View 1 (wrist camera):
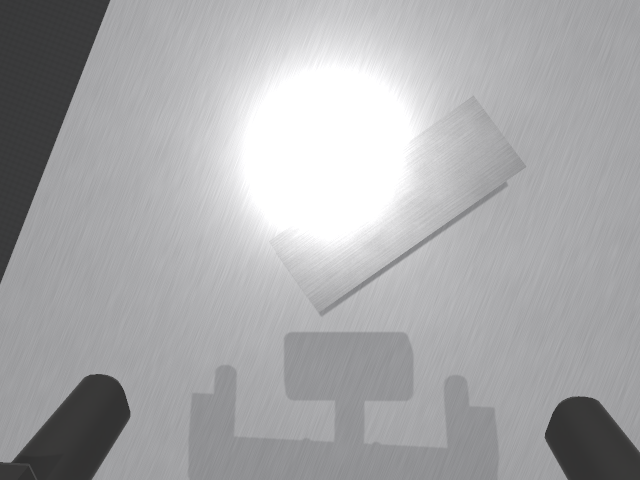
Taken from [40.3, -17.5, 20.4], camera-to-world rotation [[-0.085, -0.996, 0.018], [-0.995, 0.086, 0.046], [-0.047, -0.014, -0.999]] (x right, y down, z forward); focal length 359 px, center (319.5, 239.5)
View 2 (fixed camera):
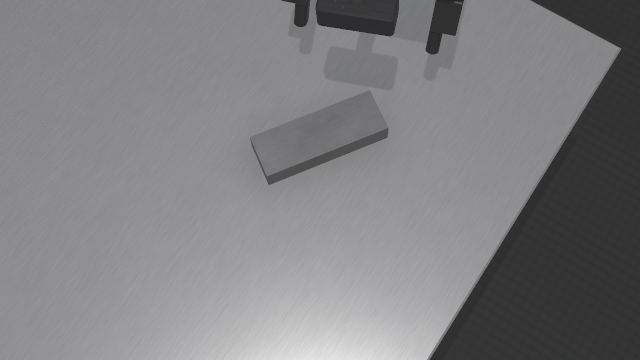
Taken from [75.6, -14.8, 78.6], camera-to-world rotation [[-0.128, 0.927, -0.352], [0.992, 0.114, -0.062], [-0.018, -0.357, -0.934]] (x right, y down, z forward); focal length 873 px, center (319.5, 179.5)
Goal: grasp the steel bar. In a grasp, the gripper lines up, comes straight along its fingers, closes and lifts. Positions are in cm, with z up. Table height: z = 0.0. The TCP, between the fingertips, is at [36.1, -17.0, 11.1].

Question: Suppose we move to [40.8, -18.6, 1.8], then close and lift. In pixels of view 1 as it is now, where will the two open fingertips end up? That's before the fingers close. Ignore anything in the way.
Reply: [254, 231] and [462, 236]

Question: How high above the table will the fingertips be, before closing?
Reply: 1.8 cm

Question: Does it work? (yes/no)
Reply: no

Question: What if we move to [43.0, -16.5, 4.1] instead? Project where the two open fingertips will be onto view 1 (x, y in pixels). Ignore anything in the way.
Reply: [195, 185] and [429, 190]

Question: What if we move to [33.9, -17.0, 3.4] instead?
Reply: [226, 377] and [454, 387]

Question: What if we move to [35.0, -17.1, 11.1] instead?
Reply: [135, 440] and [552, 462]

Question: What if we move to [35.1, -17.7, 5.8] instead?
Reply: [221, 366] and [486, 377]

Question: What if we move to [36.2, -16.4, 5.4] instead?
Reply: [193, 340] and [450, 350]
